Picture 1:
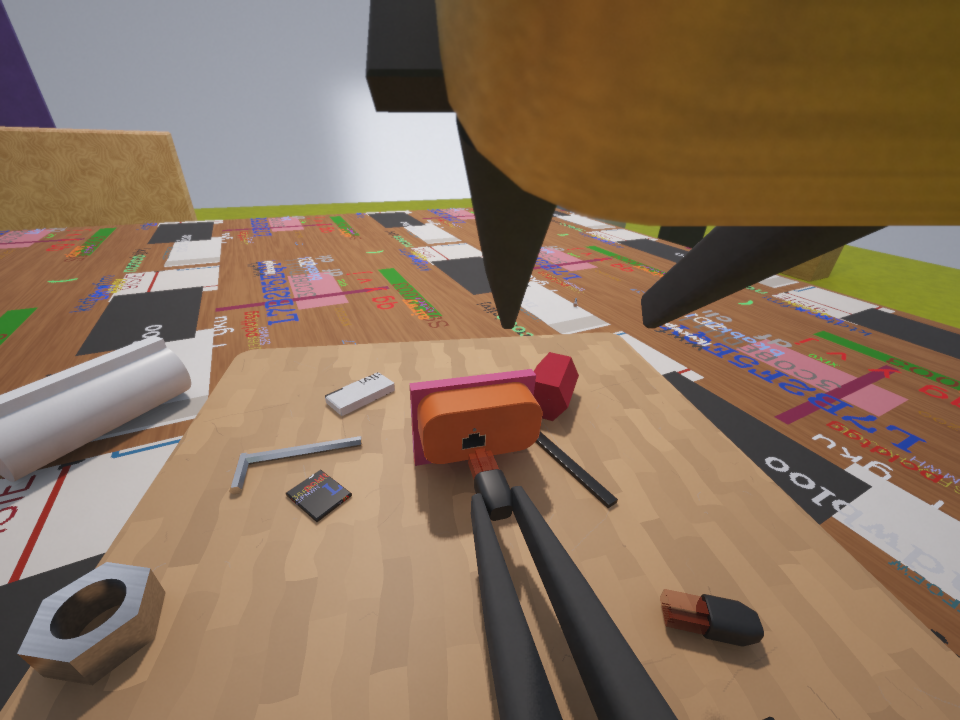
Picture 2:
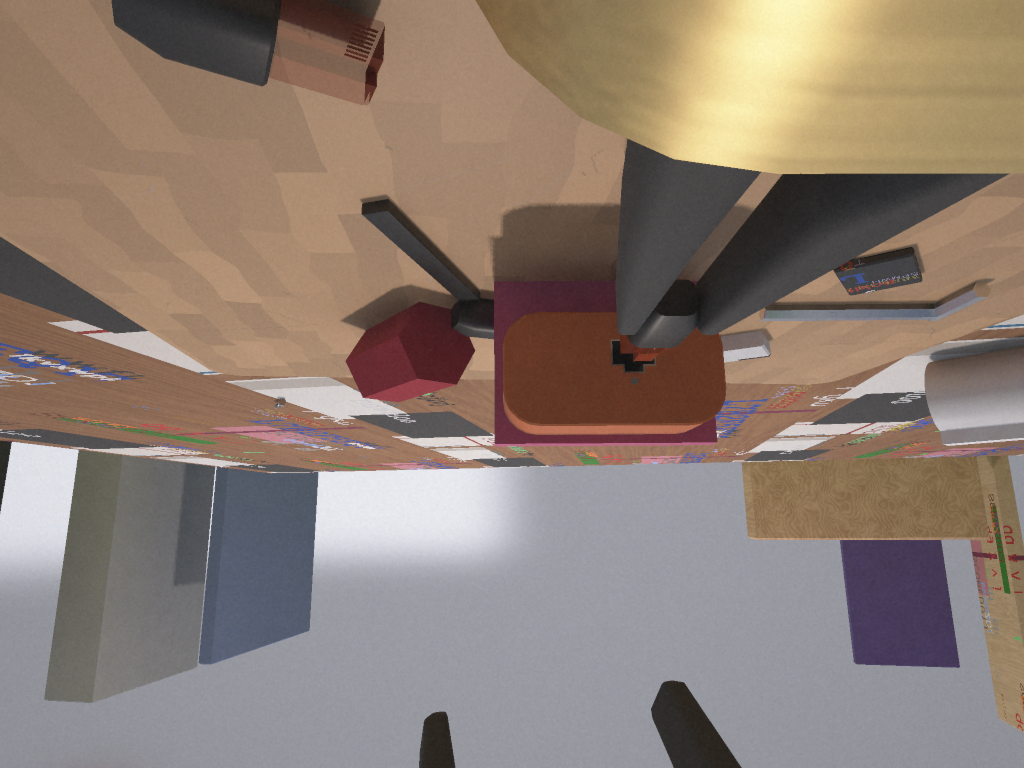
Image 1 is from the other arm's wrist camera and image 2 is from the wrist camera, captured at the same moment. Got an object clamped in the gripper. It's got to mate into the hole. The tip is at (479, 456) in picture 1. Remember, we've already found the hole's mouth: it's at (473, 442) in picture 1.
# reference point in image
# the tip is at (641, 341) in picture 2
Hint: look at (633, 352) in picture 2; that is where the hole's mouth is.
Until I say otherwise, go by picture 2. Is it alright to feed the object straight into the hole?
Yes. It's lined up and straight, so guide it straight in.
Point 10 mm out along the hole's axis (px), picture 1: (479, 455)
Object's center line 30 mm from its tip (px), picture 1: (498, 504)
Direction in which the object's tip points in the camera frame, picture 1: [-0.27, -0.50, 0.82]
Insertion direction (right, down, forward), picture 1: [-0.27, -0.50, 0.82]
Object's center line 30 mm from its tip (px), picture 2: (669, 304)
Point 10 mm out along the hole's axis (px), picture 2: (640, 342)
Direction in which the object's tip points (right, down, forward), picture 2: [-0.01, 0.21, 0.98]
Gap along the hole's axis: 11 mm
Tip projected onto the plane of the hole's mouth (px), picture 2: (633, 352)
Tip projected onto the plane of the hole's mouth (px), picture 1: (473, 442)
